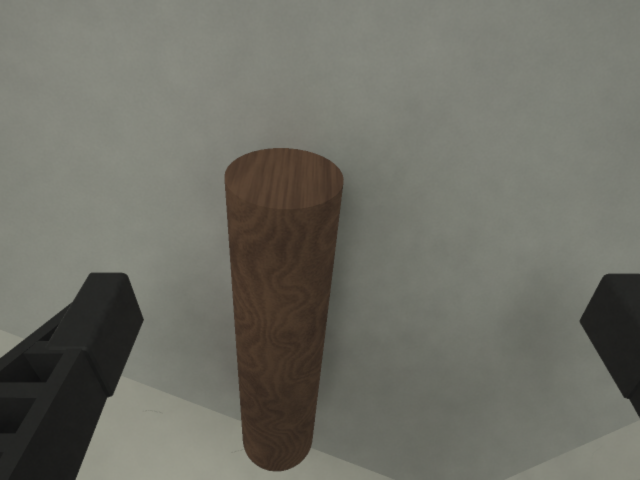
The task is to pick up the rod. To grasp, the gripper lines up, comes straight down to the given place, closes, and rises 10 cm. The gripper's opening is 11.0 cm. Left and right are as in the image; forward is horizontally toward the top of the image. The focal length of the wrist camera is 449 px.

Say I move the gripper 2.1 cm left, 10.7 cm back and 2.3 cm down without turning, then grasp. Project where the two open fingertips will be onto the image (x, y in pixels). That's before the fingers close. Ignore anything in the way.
[166, 433] and [422, 434]

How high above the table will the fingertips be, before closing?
1.7 cm

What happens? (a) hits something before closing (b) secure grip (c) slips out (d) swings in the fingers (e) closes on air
b
